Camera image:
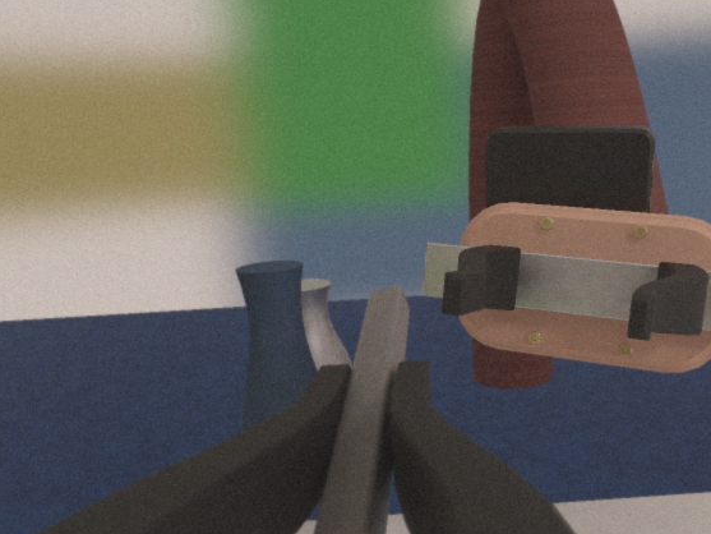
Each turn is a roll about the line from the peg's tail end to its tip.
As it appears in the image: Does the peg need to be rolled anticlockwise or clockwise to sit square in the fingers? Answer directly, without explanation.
Clockwise
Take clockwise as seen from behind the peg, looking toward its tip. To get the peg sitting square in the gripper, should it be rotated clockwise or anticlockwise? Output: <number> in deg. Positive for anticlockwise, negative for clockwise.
-12
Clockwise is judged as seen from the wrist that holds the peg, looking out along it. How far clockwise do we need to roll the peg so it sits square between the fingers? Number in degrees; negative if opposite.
+12
